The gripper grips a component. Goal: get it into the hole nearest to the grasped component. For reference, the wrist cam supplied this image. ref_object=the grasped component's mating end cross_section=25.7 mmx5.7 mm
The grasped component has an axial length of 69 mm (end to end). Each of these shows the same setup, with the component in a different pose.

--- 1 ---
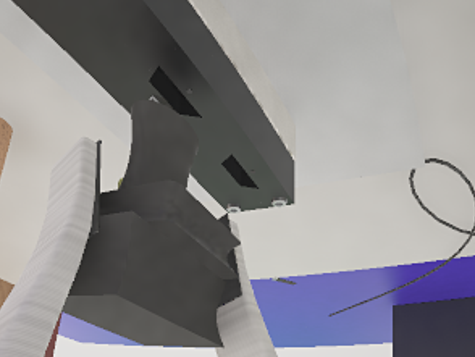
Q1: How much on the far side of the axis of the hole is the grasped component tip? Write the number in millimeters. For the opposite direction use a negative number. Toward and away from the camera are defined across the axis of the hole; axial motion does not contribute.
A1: -0.3
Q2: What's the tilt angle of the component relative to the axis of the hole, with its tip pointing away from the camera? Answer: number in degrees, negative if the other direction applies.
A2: 0
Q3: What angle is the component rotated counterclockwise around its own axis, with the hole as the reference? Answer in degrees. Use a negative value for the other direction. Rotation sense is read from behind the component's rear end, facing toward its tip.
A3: 0
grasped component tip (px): (169, 109)
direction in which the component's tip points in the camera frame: [0.15, -0.88, 0.44]

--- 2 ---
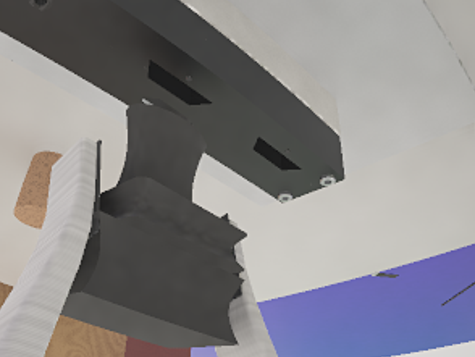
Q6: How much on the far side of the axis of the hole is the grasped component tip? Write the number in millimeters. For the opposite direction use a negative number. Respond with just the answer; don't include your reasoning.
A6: 1.8
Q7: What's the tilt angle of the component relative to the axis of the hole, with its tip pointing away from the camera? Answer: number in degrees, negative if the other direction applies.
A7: -2
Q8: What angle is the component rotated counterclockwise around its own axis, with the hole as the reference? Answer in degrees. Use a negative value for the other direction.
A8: -1
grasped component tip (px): (170, 109)
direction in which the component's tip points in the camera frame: [0.16, -0.88, 0.44]
